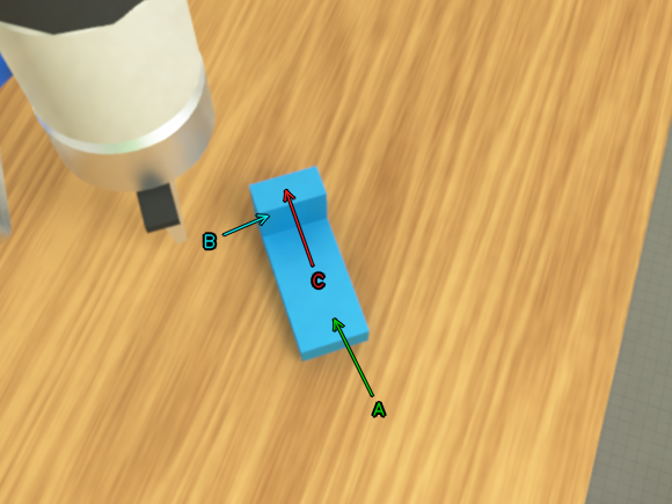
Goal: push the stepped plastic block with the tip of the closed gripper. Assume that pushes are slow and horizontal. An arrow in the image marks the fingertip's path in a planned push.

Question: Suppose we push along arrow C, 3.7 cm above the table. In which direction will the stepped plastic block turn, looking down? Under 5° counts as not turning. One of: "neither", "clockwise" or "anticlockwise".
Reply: neither
